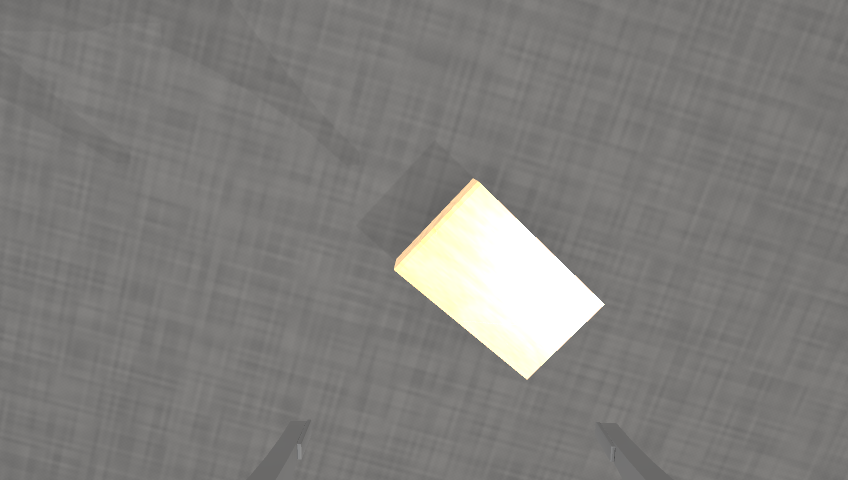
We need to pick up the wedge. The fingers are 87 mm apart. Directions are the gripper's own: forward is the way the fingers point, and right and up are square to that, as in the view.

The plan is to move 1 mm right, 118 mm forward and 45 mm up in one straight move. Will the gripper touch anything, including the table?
Yes
